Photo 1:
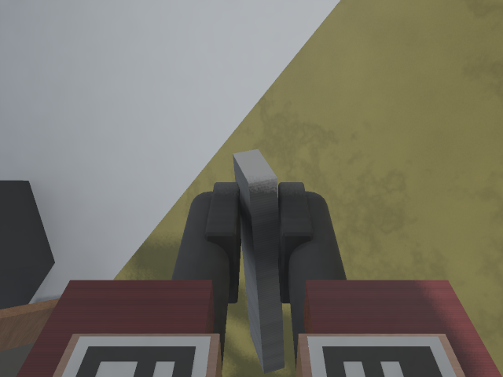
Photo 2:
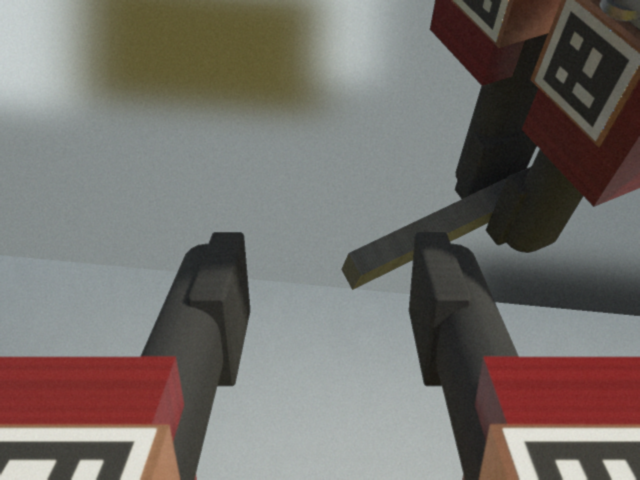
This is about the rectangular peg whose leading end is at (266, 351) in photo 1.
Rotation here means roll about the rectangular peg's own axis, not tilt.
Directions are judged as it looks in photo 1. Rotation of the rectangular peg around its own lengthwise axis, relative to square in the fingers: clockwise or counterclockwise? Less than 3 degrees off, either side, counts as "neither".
counterclockwise
